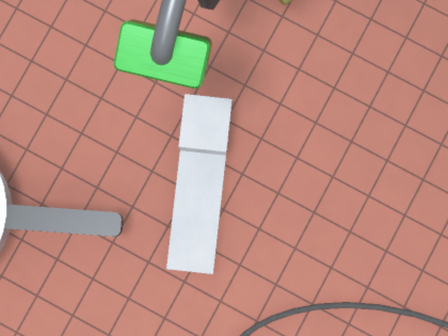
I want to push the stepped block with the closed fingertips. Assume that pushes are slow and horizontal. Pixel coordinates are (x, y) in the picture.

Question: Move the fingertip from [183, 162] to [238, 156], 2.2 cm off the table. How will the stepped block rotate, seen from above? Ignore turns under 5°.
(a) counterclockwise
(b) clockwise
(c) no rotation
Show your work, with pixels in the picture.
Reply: In the picture, it goes mostly right.
The center of mass is at [202, 161].
The push's line passes through the center of mass.
Pushing right, through the center of mass, slides it with almost no turn.
Answer: c
